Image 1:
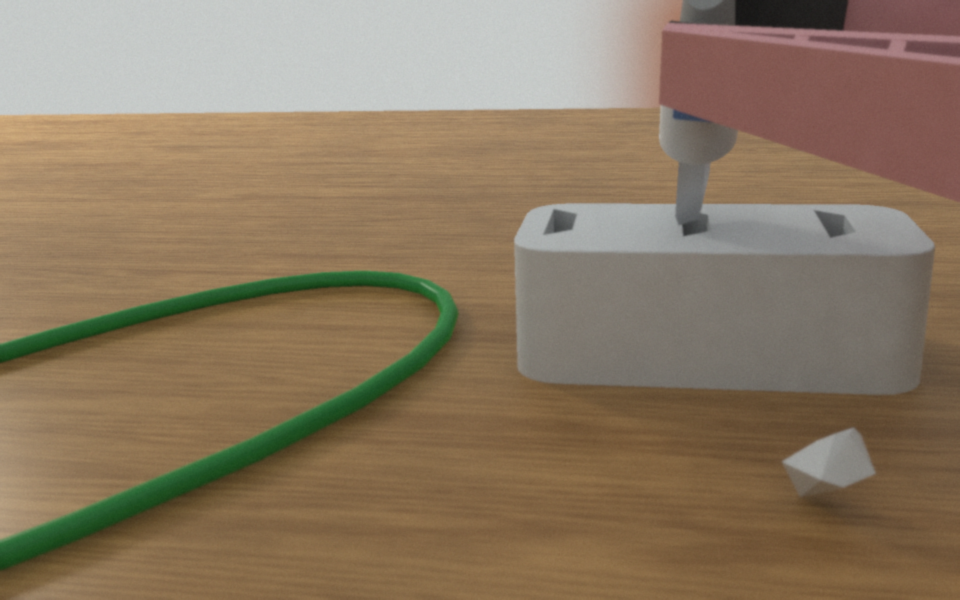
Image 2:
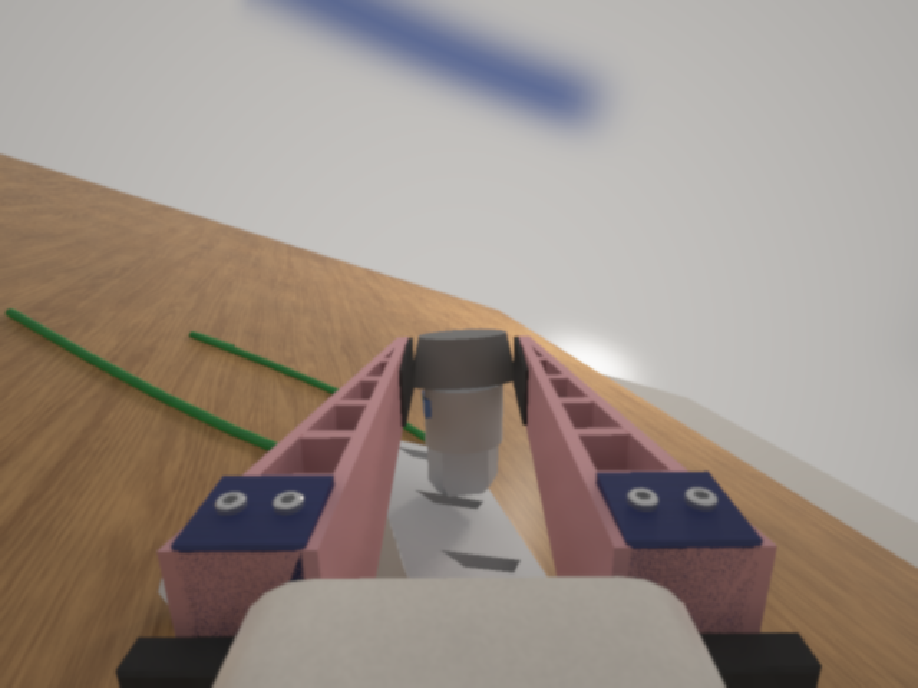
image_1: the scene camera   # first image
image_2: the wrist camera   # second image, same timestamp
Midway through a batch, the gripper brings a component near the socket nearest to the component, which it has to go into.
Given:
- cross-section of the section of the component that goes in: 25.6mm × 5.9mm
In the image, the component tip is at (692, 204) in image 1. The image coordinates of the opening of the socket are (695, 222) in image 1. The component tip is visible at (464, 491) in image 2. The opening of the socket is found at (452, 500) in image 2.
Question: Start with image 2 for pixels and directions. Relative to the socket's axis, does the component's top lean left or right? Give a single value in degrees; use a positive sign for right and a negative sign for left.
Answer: -18.3

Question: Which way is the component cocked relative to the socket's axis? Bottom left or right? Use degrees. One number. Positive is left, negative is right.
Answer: -18.3

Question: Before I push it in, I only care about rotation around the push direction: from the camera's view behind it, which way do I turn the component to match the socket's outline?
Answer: Counterclockwise

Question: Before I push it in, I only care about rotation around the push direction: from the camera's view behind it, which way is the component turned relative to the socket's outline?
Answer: Clockwise

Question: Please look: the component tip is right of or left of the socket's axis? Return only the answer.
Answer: Right

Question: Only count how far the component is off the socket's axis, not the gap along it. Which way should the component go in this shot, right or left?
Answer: It should go left.

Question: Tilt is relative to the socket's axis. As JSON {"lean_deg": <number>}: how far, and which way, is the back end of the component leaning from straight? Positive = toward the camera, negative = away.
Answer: {"lean_deg": 11.5}

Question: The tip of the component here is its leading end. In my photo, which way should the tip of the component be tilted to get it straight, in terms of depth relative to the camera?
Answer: Toward the camera

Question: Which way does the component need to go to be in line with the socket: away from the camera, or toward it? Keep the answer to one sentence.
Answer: It needs to go toward the camera.

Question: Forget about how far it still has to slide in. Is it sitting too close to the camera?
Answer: No

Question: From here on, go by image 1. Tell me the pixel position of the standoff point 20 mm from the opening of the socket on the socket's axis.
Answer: (698, 145)

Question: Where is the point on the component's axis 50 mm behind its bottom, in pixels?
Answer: (706, 23)

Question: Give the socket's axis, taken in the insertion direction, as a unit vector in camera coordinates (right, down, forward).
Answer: [0.04, 0.95, 0.32]

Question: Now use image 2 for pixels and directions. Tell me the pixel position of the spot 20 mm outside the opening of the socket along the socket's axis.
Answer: (471, 451)

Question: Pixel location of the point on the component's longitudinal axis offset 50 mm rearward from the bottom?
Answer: (463, 362)

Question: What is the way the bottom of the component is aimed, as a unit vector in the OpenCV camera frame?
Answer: [0.01, 0.95, 0.31]

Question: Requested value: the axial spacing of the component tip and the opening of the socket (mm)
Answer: 3.9 mm

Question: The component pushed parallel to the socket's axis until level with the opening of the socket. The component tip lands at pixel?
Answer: (461, 501)

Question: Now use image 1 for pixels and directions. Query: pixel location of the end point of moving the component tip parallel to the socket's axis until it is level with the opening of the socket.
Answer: (692, 218)
